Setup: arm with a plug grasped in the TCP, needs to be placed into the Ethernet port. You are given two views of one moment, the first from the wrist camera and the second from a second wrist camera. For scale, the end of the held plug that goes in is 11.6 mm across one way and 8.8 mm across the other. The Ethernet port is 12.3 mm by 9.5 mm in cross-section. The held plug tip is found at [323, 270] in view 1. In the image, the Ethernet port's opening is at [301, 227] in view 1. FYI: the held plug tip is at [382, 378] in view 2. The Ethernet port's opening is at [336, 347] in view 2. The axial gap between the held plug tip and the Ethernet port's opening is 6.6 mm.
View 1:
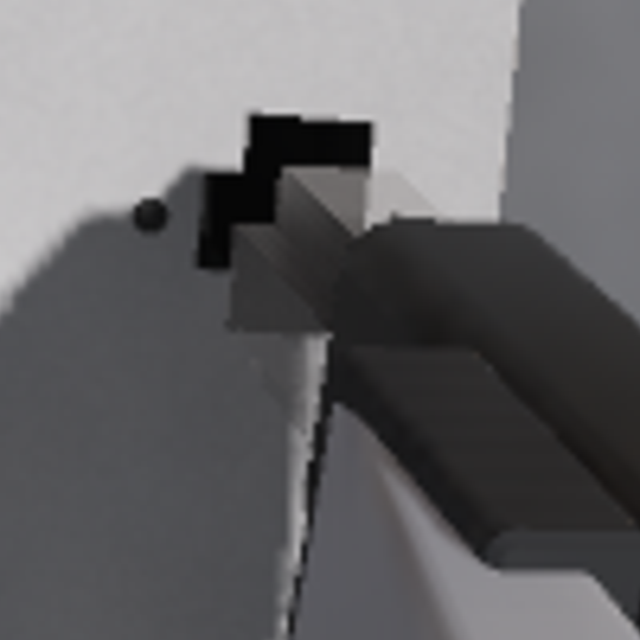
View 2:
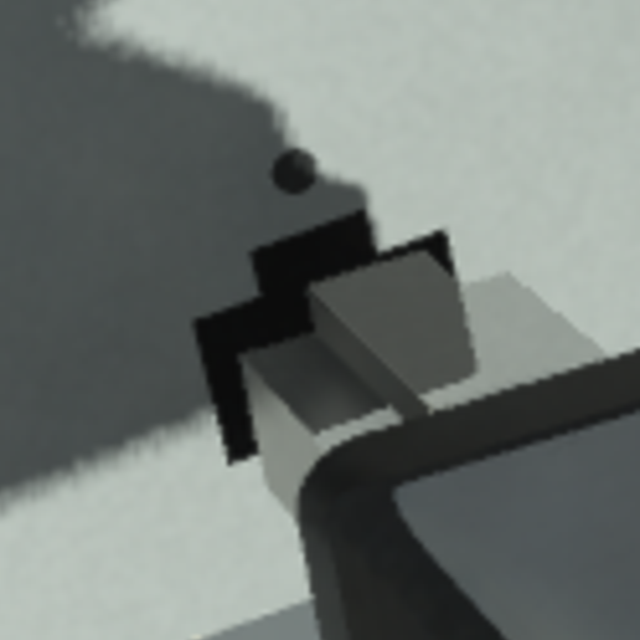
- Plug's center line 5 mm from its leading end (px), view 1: [355, 305]
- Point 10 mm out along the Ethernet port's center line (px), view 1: [339, 266]
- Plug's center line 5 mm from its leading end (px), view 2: [424, 419]
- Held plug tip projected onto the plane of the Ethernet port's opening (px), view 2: [316, 354]
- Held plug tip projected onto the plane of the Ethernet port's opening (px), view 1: [299, 243]
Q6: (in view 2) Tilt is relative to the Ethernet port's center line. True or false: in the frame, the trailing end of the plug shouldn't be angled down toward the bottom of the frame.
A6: True
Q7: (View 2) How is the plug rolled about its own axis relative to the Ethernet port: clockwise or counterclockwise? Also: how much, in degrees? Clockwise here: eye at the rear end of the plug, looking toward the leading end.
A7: 0.0°
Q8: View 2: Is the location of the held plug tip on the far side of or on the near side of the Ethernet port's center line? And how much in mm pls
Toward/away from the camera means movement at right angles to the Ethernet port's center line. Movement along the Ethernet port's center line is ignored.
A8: 0.8 mm to the near side
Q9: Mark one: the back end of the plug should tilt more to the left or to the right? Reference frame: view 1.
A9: left
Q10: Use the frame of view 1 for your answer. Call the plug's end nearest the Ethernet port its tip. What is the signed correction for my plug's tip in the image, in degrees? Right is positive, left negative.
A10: 8.6°
